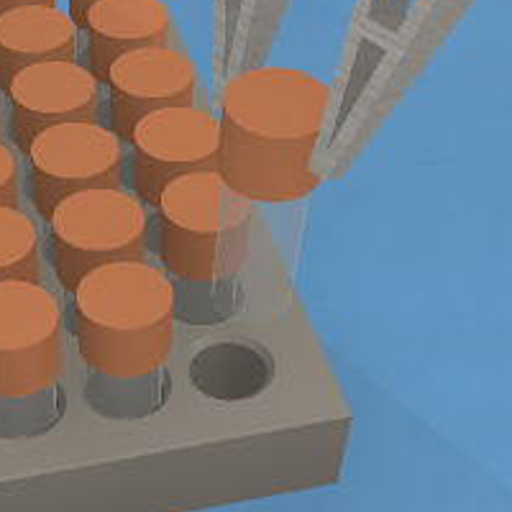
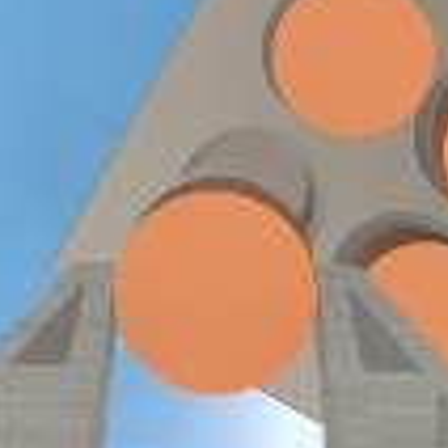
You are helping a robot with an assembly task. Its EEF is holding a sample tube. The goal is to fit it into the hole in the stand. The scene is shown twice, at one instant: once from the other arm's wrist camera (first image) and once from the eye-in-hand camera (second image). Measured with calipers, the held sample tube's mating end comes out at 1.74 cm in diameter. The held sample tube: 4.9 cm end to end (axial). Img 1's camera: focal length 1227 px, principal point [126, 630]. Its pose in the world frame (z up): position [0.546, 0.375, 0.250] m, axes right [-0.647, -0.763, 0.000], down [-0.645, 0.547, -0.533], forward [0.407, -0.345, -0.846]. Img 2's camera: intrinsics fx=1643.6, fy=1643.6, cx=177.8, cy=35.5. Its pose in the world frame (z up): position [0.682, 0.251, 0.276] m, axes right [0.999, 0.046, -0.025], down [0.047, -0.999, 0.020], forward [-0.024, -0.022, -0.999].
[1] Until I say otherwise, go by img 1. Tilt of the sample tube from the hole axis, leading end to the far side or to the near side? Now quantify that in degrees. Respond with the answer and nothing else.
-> Far side, 1°
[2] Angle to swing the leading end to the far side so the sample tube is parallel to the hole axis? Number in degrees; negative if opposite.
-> -1
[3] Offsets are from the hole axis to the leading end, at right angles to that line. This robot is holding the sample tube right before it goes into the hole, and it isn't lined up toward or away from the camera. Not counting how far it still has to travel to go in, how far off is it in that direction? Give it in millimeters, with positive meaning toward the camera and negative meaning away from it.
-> +2 mm
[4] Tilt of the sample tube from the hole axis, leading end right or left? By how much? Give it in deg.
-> Left, 1°
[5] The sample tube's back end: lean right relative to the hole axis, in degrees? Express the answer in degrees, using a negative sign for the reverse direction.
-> 1
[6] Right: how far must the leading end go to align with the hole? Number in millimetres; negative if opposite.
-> -3
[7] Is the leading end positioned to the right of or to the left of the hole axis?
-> Right
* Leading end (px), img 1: [250, 298]
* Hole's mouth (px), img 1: [228, 365]
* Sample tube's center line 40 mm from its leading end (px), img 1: [272, 142]
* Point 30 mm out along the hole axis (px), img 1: [238, 266]
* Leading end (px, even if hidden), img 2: [226, 226]
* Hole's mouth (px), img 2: [252, 201]
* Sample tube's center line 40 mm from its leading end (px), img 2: [216, 278]
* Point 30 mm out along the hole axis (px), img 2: [256, 229]
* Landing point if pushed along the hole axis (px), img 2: [226, 205]
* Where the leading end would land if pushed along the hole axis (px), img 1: [241, 373]
